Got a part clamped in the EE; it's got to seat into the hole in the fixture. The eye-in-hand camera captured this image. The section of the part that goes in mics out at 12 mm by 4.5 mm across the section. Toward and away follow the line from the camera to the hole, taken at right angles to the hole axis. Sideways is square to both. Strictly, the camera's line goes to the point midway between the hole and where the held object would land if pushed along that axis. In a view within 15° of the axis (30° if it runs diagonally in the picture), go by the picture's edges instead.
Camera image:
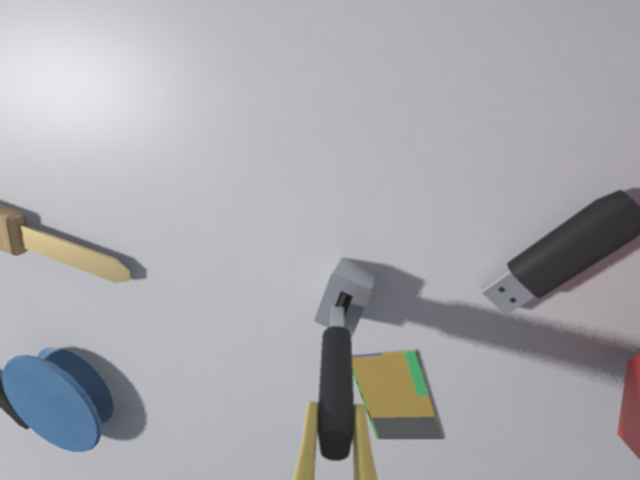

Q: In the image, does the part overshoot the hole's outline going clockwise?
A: No.
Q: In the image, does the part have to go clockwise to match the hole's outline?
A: Yes.
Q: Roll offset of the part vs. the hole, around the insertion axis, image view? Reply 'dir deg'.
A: ccw 15
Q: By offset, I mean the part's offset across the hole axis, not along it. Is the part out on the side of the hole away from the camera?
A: Yes
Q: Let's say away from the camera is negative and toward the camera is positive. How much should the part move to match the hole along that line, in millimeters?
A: +4.0 mm
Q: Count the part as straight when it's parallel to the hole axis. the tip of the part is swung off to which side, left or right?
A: left
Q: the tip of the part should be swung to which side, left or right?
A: right
